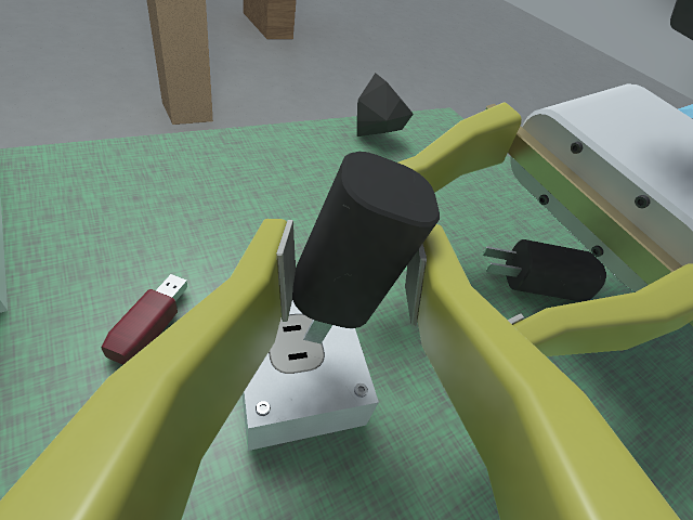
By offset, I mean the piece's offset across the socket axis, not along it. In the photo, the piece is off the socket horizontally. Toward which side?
The right side
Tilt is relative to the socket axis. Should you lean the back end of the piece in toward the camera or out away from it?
toward
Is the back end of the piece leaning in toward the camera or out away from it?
away
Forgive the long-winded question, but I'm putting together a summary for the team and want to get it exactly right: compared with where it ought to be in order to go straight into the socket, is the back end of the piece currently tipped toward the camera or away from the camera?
Away
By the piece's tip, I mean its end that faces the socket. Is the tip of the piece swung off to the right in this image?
No.
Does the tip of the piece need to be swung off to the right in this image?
Yes.
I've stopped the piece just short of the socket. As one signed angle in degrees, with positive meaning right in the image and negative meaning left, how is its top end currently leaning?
11°
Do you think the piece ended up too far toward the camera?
Yes
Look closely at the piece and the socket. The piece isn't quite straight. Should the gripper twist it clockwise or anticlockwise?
anticlockwise
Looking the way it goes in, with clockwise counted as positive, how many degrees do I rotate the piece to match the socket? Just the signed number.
-17
